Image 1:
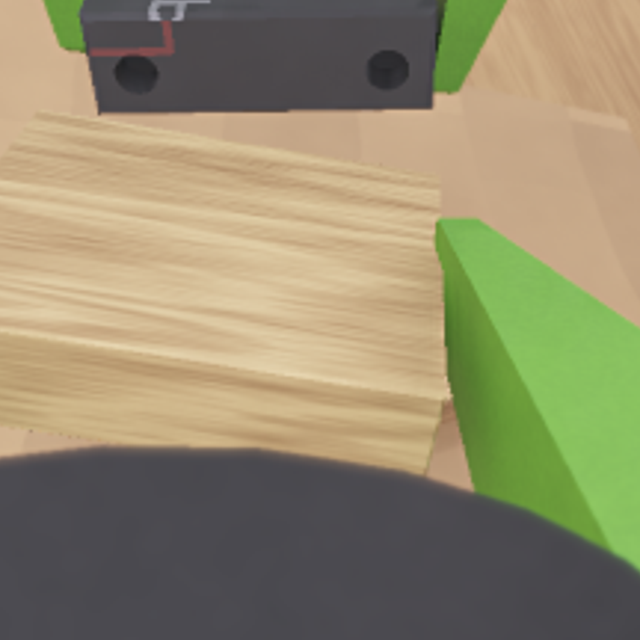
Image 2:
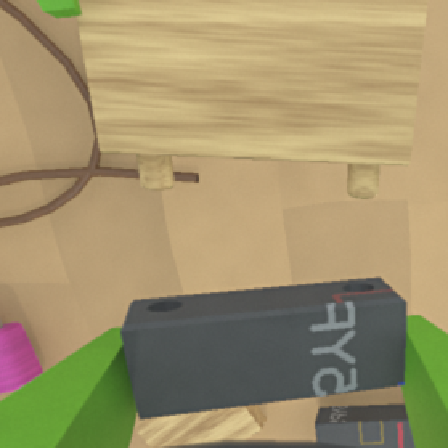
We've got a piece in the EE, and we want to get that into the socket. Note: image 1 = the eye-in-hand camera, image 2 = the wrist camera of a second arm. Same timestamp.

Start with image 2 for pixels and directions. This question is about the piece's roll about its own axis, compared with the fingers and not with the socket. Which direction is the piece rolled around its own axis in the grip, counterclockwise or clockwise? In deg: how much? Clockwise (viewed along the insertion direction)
7 deg clockwise
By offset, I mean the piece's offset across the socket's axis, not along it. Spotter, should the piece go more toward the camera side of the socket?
Yes
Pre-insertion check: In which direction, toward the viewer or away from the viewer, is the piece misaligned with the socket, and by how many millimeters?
Away from the viewer, 4.0 mm
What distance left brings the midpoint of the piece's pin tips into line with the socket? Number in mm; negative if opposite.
1.5
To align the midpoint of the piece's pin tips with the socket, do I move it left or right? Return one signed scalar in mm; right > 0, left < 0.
-1.5
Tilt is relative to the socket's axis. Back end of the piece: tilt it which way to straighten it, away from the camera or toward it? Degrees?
Away from the camera, 8°
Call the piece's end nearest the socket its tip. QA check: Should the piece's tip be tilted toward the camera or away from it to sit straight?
The tip should be tilted 8° toward the camera.
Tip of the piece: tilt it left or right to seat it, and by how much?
Right by 4°
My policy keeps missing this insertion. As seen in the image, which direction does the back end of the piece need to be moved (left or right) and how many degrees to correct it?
Left, 4 degrees
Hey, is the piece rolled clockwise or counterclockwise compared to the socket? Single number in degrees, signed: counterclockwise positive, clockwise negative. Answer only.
-9
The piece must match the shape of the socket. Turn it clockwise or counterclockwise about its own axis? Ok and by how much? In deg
9 deg counterclockwise
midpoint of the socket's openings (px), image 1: x=261, y=72
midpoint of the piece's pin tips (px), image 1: x=243, y=161
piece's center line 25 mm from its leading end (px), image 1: x=219, y=233
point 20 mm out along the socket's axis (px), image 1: x=254, y=132
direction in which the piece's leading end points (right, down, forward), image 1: [0.06, -0.55, 0.83]
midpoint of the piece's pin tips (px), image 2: x=261, y=191
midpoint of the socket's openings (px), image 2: x=264, y=296
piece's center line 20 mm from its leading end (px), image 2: x=258, y=89
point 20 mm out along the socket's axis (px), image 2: x=255, y=206
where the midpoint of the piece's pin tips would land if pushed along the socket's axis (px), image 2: x=270, y=291
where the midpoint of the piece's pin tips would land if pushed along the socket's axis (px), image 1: x=253, y=92
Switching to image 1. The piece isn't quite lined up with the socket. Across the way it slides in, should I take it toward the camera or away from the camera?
toward
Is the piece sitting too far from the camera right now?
Yes
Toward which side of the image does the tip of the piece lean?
Right
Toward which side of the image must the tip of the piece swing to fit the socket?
Left
